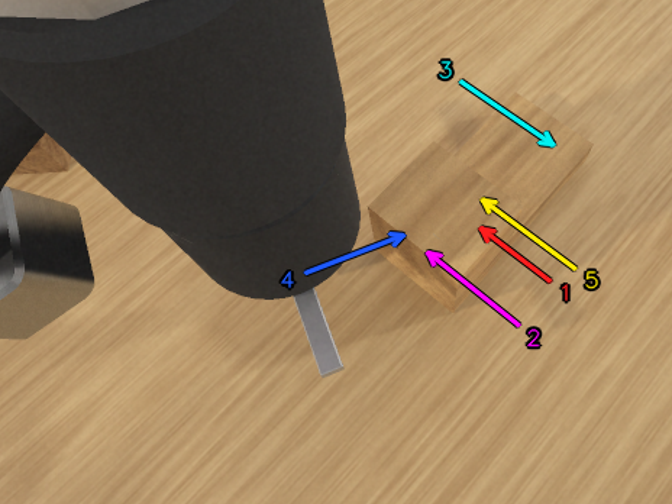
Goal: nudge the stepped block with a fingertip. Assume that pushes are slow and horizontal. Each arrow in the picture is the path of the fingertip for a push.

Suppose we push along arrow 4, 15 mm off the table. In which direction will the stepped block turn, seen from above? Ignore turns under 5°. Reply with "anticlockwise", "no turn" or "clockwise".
no turn
